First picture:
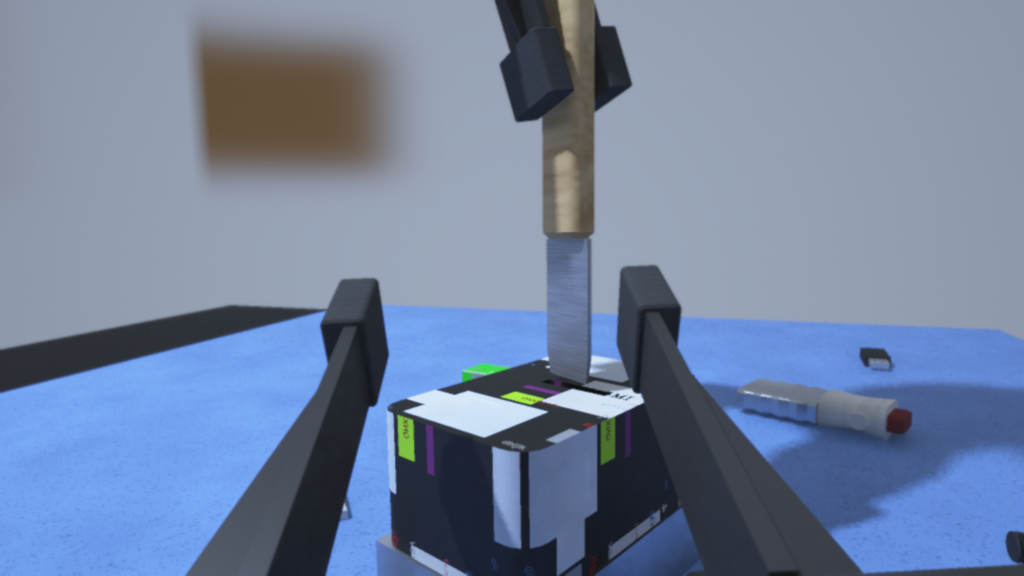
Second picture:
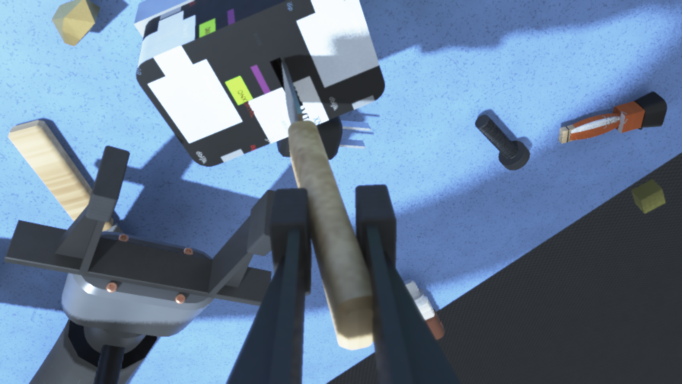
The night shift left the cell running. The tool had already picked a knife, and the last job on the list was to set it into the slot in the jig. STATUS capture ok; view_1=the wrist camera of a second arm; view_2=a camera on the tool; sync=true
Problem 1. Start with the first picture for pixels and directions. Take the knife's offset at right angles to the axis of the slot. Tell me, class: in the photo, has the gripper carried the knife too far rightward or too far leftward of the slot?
It has carried it too far leftward.

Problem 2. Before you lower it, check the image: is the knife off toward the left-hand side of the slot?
Yes

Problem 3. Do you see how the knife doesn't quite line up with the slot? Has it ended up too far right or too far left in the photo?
It's ended up too far left.

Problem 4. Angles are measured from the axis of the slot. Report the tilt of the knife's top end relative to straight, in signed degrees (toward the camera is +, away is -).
-3°

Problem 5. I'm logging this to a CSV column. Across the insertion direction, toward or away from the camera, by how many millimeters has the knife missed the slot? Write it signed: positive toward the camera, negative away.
-2

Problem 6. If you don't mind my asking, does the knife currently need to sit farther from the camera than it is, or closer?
closer
